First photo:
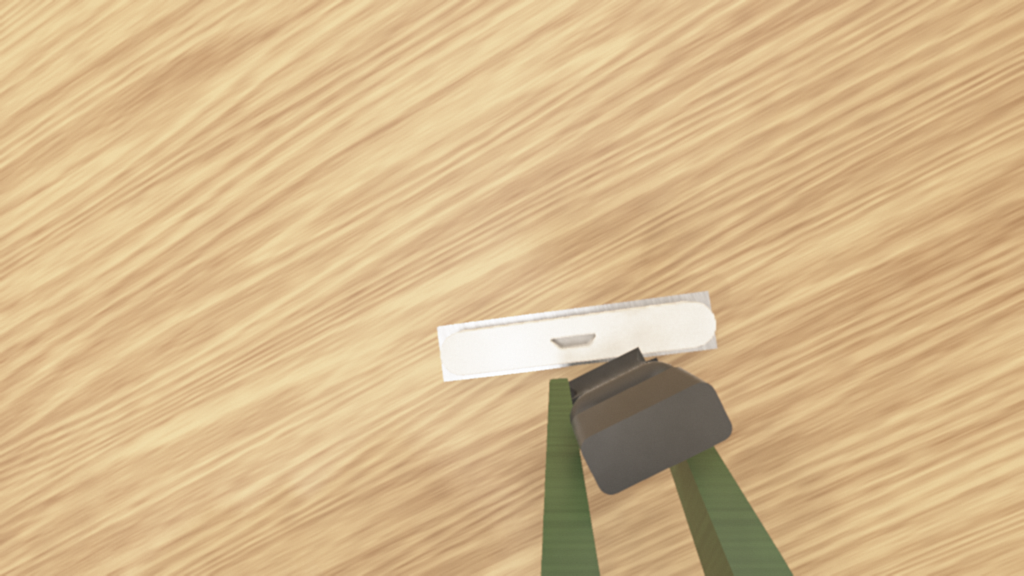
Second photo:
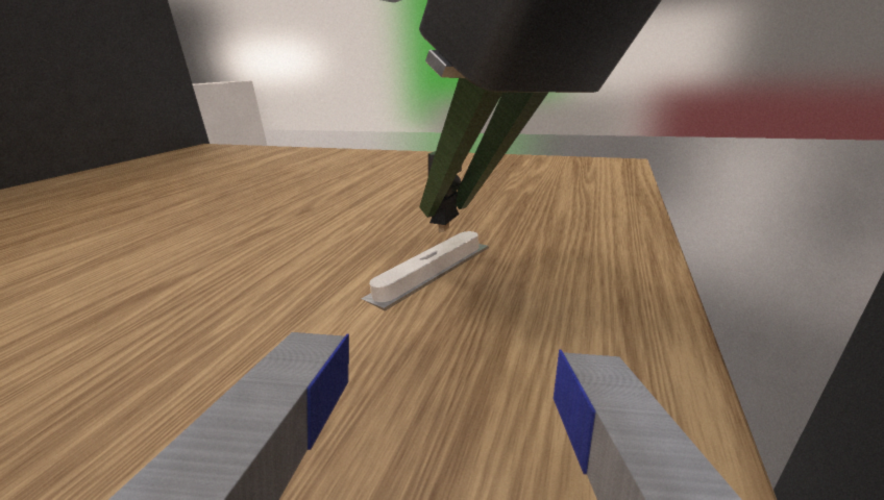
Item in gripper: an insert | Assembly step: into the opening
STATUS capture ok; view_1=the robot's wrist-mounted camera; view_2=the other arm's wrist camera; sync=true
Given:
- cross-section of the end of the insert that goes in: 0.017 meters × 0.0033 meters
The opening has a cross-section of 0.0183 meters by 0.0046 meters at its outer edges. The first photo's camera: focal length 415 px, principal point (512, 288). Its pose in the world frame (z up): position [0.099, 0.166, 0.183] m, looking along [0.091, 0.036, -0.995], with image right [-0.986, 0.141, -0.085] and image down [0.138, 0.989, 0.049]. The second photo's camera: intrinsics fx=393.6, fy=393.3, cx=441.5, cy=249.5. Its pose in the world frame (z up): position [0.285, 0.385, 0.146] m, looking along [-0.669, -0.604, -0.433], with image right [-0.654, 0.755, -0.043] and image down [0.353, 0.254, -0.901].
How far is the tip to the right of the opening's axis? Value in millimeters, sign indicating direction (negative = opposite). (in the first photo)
8.8
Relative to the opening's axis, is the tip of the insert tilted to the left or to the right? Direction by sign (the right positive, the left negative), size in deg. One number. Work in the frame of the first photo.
-5
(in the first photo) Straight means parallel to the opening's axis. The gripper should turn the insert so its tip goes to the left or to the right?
So the tip goes to the right.
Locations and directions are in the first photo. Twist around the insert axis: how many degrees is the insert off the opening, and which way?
19°, counterclockwise
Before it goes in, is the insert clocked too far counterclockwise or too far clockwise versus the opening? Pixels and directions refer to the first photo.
counterclockwise
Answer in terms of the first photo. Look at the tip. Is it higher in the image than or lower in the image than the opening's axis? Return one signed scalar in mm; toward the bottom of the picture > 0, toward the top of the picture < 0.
10.1
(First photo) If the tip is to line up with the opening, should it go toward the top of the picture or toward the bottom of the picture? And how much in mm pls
Up, 10.1 mm
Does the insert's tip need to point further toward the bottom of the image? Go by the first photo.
Yes
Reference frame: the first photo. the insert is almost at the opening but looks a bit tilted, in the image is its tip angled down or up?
its tip is angled up.
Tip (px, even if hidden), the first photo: (602, 375)
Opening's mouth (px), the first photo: (574, 341)
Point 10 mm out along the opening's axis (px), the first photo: (575, 344)
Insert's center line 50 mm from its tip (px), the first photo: (647, 428)
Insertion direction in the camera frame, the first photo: [0.10, 0.04, 0.99]
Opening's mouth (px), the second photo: (430, 255)
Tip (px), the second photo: (444, 229)
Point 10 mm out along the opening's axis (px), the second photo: (428, 243)
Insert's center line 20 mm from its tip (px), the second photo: (445, 203)
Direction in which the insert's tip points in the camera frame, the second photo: [-0.01, 0.93, 0.38]
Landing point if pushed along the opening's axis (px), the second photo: (447, 254)
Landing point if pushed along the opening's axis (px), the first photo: (596, 367)
